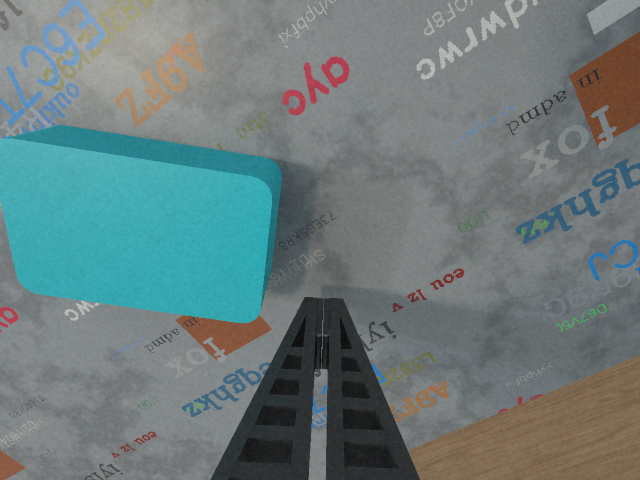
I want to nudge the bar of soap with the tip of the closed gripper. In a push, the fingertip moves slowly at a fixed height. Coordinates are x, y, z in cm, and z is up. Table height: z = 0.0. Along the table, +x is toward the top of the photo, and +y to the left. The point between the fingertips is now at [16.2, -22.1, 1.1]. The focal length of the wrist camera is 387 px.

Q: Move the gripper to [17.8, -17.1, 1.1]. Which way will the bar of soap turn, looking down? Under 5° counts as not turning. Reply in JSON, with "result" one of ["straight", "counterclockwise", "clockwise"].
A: {"result": "clockwise"}

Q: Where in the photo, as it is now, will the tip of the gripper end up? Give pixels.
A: [182, 273]

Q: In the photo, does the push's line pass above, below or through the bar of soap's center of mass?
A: Below it

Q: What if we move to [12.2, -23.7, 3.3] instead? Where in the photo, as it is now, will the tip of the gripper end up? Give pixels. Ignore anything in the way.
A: [365, 444]

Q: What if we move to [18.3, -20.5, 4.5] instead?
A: [260, 322]
